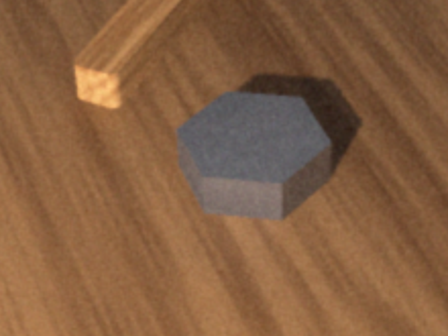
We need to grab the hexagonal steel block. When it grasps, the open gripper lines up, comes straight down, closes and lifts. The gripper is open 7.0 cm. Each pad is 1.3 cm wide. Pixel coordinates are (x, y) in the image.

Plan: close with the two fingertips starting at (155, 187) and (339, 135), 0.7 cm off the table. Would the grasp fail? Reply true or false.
false
